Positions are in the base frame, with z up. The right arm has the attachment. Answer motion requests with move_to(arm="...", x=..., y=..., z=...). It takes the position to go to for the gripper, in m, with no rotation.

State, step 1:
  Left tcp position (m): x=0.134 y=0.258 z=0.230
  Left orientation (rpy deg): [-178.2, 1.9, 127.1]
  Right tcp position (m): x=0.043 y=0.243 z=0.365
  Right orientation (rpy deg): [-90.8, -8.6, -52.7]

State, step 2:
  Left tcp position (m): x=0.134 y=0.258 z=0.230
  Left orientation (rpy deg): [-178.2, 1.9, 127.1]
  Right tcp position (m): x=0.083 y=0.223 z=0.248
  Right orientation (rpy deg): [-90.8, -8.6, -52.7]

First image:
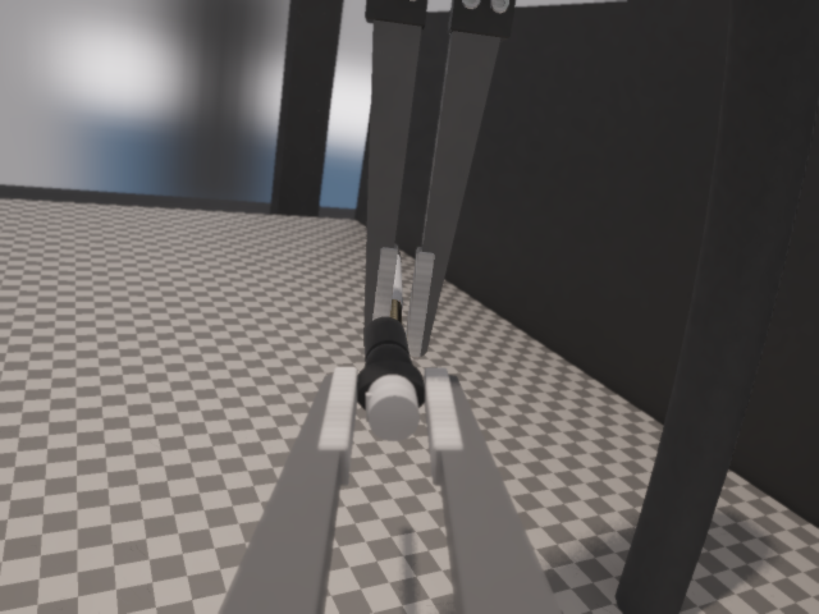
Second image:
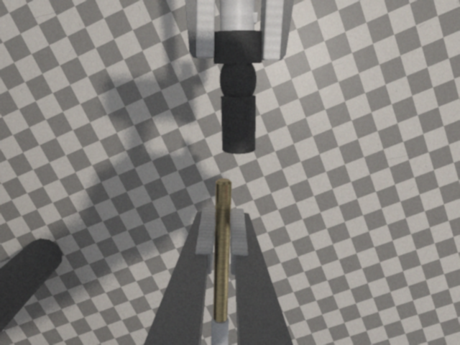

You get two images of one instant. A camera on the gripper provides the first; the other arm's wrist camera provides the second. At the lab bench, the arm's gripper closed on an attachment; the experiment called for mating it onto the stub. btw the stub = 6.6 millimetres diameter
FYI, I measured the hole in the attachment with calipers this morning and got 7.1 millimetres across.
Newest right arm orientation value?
[-90.8, -8.6, -52.7]
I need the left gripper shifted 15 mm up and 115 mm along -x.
move_to(arm="left", x=0.019, y=0.258, z=0.245)
